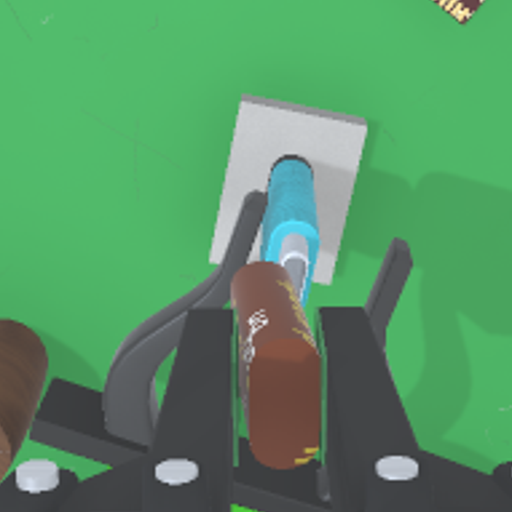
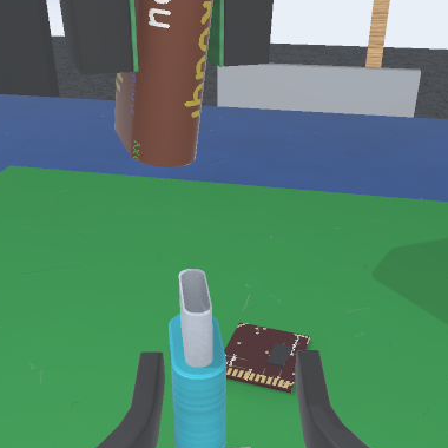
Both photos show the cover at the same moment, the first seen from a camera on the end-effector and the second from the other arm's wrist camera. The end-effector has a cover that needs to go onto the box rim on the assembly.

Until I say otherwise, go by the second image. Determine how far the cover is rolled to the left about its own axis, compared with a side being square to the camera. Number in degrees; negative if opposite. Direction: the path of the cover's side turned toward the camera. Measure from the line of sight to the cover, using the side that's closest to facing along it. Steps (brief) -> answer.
Across its leading end, its midline runs from (121, 143) to (183, 144)
Square to the camera, that would run from (121, 140) to (184, 146)
So it's rolled about 15° to the right
So: -15

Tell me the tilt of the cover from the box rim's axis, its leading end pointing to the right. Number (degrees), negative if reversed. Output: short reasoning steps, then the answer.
Leading end at (153, 143)
20 mm back along its center line: (162, 13)
If it were straight, that would be at (145, 12)
The difference has a component of 17.4 px to the right
At about 6.74 px/mm, that's 17.4 / 6.74 = 2.6 mm
Its back end leans asin(2.6 / 20) = 7° that way, so its leading end points to the left
So: -7

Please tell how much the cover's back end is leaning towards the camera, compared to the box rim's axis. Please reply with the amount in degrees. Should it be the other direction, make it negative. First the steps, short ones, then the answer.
Leading end at (153, 143)
20 mm back along its center line: (162, 13)
If it were straight, that would be at (145, 12)
The difference has a component of 0.1 px further from the camera
At about 0.97 px/mm, that's 0.1 / 0.97 = 0.1 mm
Its back end leans asin(0.1 / 20) = 0° that way
So: 0

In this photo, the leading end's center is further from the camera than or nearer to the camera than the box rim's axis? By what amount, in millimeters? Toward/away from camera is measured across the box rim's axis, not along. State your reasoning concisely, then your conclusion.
The second image: leading end at (153, 143), box rim at (194, 290)
The first image: leading end at (261, 319), box rim at (289, 291)
Let g be the gap along the axis, d the offset away from the second image's camera, and s the offset to the right in the second image
s ≈ -6.1 mm
In the second image it looks 24.6 mm out along the axis: 0.84 g + 0.54 d + 0.02 s = 24.6
In the first image it looks 4.7 mm out along the axis: 0.37 g - 0.9 d + 0.25 s = 4.7
Solving: g = 26.8 mm, d = 4.1 mm
So: Further, 4.1 mm

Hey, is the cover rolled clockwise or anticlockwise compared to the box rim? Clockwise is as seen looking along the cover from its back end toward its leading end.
Anticlockwise

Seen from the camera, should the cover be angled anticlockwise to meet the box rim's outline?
No
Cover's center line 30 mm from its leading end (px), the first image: (285, 403)
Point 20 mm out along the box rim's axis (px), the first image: (290, 332)
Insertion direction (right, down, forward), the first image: [0.01, -0.38, 0.92]
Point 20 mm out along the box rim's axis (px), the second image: (192, 190)
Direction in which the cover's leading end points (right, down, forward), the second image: [-0.12, 0.85, 0.51]
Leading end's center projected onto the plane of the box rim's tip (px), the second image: (161, 281)
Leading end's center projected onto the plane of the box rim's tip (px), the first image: (263, 265)
